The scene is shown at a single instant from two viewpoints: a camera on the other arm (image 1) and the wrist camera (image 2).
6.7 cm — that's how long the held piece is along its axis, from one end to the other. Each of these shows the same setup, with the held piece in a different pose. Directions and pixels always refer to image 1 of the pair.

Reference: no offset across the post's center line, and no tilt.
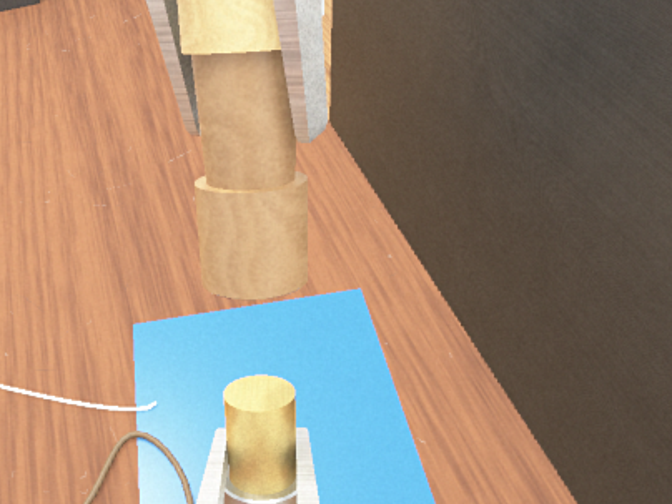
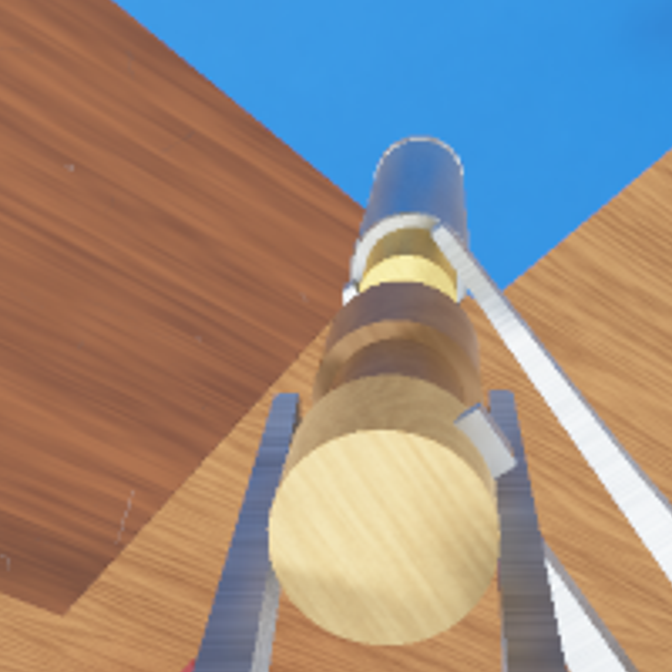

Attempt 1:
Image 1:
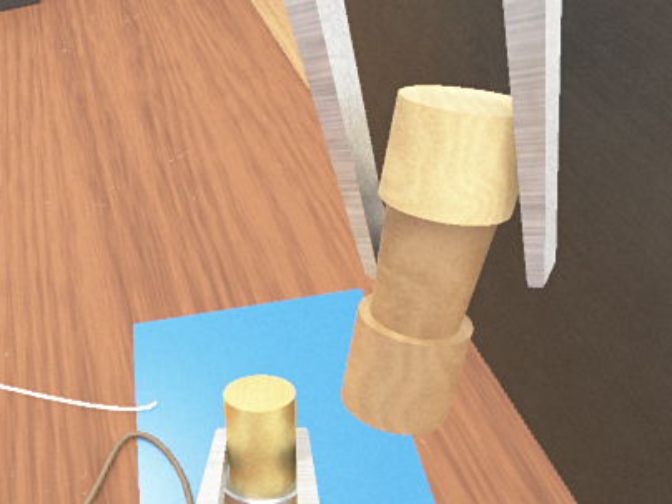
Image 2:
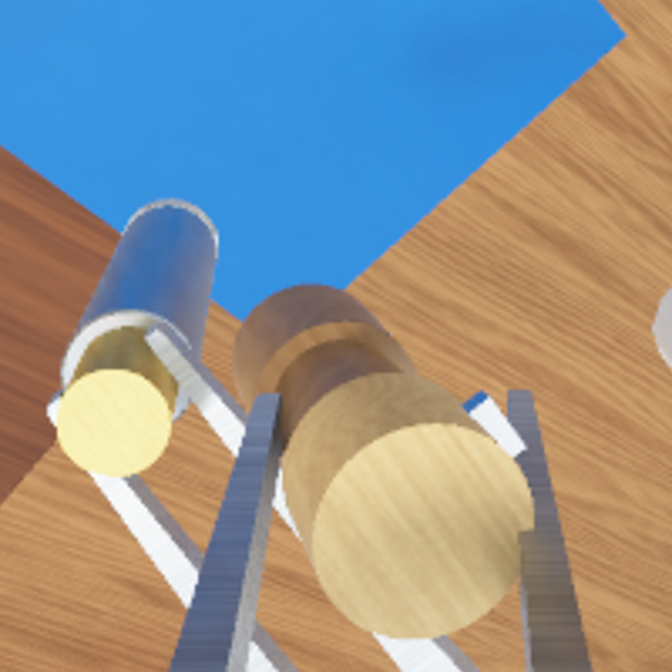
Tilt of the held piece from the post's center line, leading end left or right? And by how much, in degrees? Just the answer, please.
8° left
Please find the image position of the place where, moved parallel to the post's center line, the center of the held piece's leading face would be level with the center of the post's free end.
(392, 410)
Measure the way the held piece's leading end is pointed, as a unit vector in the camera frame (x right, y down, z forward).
[-0.08, 0.85, 0.52]

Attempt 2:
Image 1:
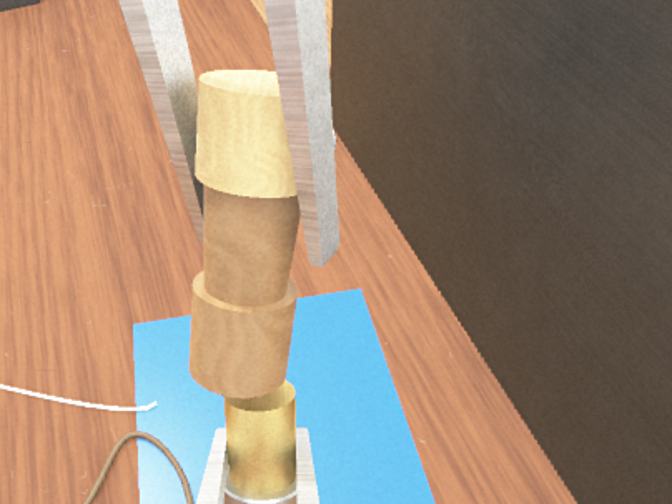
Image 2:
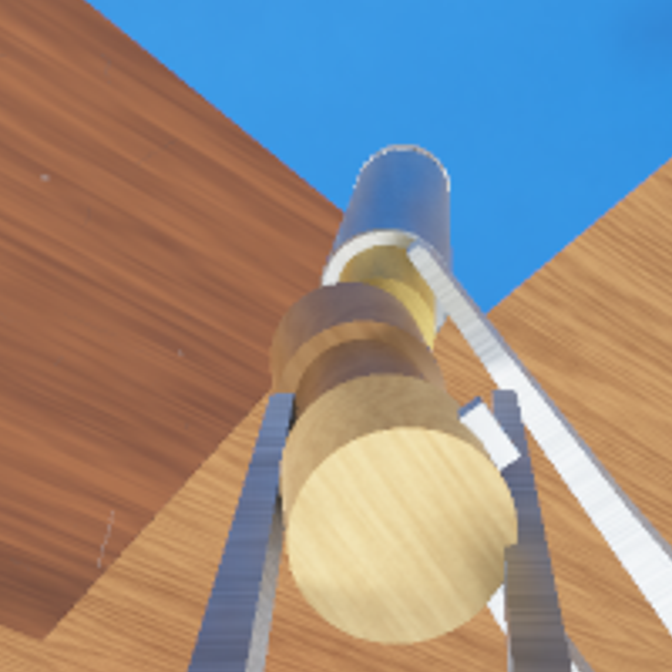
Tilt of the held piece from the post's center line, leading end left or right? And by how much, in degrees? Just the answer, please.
7° left
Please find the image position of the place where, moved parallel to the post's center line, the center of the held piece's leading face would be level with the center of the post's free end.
(238, 391)
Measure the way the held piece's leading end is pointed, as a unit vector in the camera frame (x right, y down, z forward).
[-0.07, 0.85, 0.53]
